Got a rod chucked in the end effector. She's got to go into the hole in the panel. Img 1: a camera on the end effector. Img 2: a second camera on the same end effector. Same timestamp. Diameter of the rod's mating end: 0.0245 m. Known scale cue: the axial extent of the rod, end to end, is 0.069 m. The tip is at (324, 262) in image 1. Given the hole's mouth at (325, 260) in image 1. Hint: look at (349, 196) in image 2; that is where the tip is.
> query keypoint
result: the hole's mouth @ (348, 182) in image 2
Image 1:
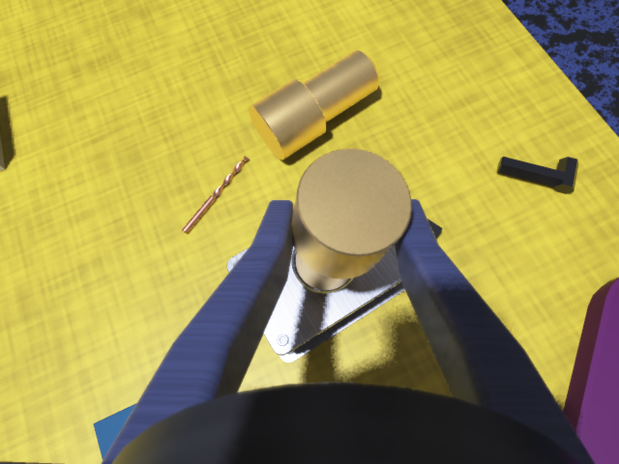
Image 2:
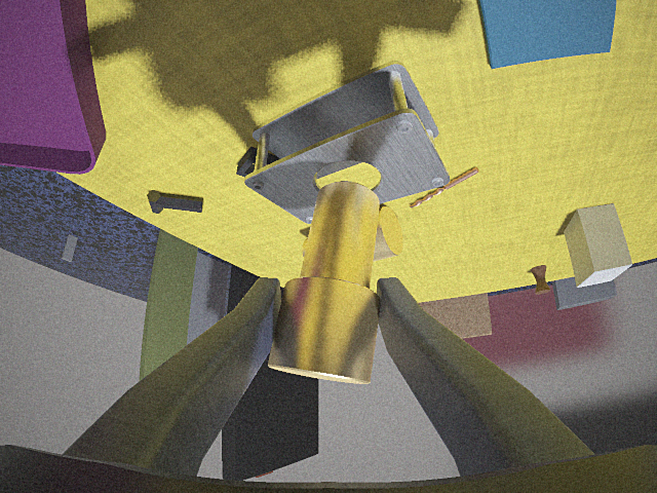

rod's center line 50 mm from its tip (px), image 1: (344, 221)
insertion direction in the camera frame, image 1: [0.07, 0.37, 0.93]
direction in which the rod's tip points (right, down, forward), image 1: [-0.10, 0.32, 0.94]
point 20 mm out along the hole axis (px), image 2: (349, 224)
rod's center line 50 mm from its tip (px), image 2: (328, 321)
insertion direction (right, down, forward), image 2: [0.00, -0.92, 0.39]
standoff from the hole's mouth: 10 mm
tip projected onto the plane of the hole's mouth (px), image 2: (348, 176)
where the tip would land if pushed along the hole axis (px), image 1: (325, 269)

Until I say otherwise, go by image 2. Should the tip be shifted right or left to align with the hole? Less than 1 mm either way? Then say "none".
none

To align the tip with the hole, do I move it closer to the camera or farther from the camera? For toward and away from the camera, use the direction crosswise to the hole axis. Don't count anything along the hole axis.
farther

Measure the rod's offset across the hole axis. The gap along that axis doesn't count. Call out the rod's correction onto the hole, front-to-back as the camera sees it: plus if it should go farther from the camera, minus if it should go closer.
+4 mm

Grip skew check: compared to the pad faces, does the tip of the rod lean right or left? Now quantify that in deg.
right, 9°

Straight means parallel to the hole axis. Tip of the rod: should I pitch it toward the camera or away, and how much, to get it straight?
Toward, 3°

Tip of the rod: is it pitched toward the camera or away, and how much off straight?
Away, 3°

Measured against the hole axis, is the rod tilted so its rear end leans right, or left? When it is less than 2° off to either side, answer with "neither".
left

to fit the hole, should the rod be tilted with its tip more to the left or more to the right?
left
